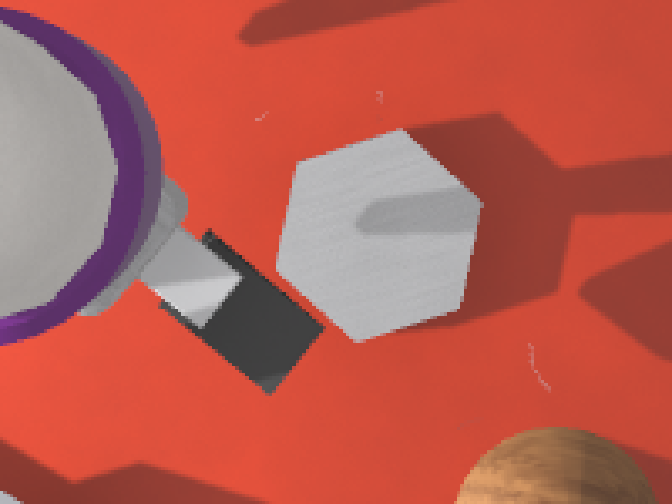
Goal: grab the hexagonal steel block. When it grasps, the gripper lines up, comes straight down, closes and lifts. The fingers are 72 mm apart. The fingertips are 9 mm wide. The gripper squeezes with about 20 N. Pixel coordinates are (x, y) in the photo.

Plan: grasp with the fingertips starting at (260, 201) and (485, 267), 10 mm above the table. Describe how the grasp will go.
It's held firmly, and lifts cleanly.
